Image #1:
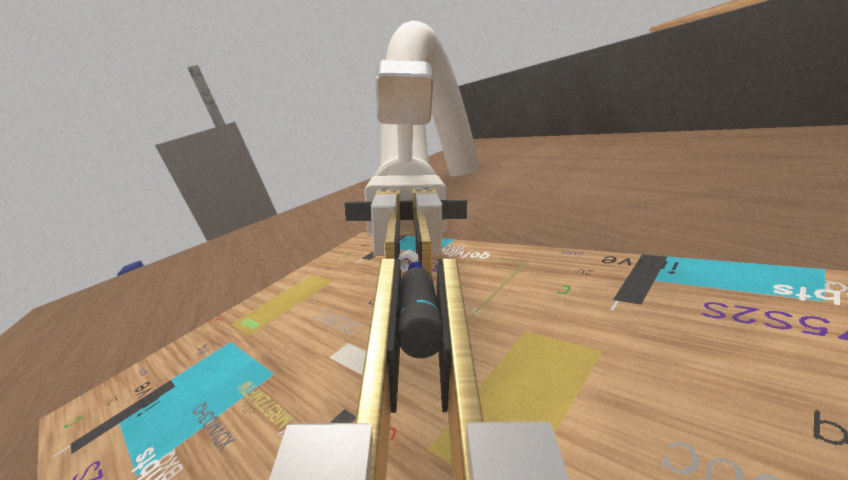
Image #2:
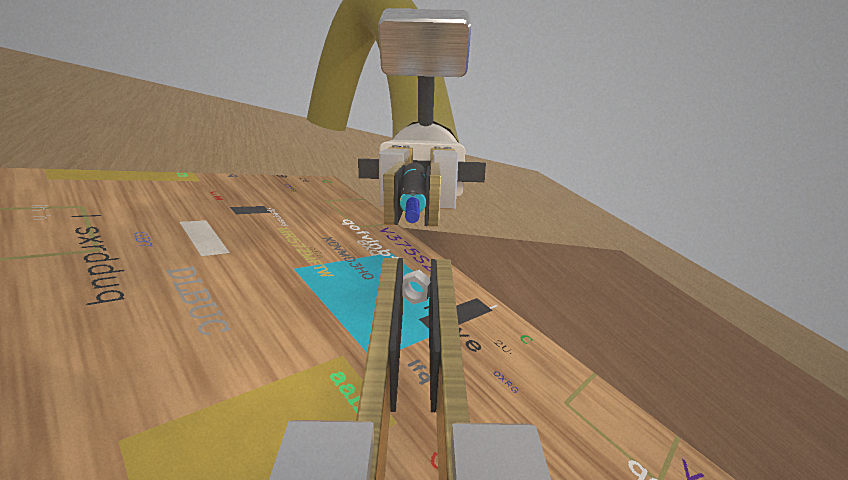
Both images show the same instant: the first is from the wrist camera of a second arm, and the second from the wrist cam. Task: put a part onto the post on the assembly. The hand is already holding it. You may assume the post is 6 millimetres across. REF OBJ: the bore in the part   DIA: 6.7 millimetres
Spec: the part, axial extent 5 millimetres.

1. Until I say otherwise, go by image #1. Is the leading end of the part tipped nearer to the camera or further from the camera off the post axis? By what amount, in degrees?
Further, 6°
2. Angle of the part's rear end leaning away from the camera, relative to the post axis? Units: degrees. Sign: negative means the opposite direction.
-6
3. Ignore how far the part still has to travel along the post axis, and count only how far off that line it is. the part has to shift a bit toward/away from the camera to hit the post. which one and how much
toward, 9.7 mm
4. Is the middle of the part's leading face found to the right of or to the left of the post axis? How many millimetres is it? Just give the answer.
Left, 3.6 mm
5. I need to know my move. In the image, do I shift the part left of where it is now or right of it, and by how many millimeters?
Right of it, 3.6 mm
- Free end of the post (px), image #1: (415, 268)
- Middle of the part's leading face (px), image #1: (406, 264)
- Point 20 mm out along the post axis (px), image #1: (414, 252)
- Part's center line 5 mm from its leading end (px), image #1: (410, 259)
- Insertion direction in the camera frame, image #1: [0.05, 0.28, -0.96]
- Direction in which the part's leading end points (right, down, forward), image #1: [-0.29, 0.38, -0.88]
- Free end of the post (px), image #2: (412, 217)
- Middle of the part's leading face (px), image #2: (418, 283)
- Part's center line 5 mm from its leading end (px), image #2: (413, 290)
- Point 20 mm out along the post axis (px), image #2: (410, 241)
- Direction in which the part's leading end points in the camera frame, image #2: [0.33, -0.36, 0.87]
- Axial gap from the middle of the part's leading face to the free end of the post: 31.8 mm
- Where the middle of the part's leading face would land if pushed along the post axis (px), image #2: (419, 238)
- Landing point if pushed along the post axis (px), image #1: (407, 291)
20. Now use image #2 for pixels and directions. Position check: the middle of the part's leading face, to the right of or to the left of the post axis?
Right
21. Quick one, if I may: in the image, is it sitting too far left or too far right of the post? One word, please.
right
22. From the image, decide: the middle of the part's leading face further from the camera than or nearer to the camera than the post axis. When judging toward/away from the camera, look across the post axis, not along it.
Further
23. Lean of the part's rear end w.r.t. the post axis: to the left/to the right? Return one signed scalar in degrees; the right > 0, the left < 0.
-20
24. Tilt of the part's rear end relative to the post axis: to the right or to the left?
Left
